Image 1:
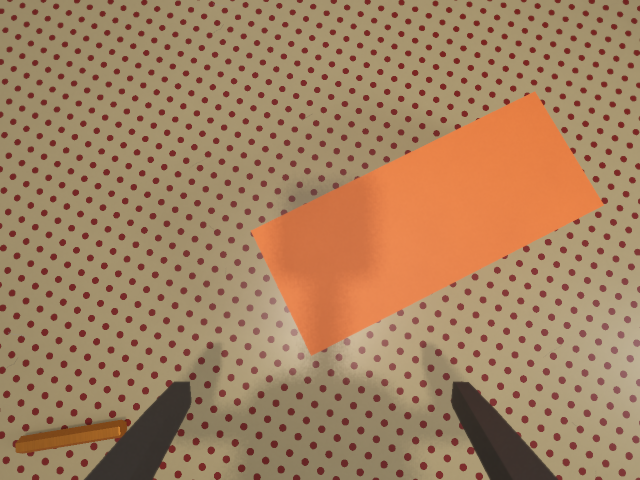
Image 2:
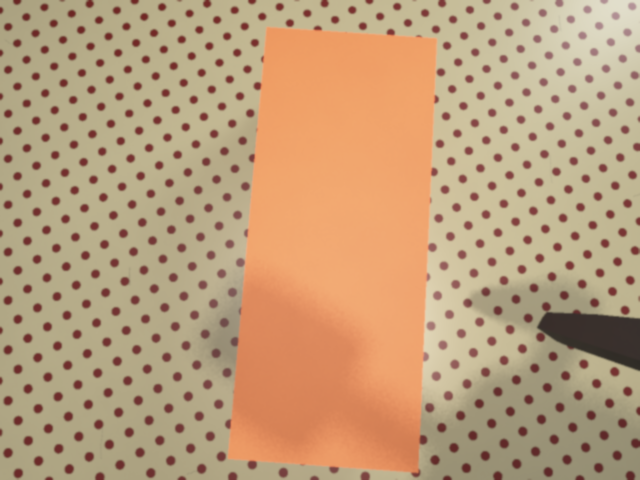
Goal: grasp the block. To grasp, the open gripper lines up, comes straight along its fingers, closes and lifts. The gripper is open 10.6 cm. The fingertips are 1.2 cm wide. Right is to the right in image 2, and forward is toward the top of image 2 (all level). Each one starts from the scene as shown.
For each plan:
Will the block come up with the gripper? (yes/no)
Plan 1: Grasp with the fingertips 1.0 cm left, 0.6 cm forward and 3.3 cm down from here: no
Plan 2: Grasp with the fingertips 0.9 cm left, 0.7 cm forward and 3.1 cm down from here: no
